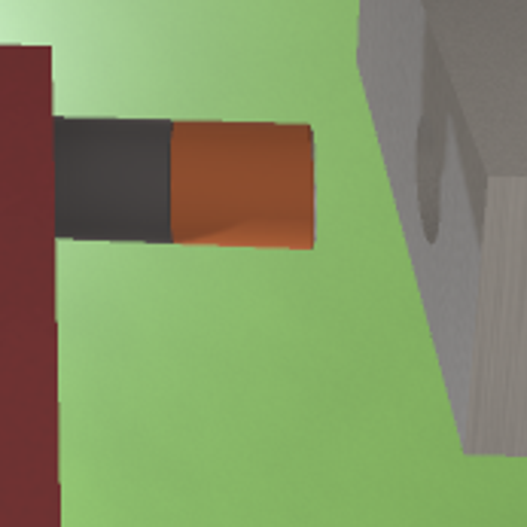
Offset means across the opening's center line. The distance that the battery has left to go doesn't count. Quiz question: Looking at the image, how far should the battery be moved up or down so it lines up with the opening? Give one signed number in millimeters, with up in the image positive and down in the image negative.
+0.9 mm
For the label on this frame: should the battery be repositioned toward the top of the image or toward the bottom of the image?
Top
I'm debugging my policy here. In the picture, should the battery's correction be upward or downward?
Upward
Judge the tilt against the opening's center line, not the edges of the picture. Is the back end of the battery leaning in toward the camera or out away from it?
away
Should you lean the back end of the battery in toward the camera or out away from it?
toward
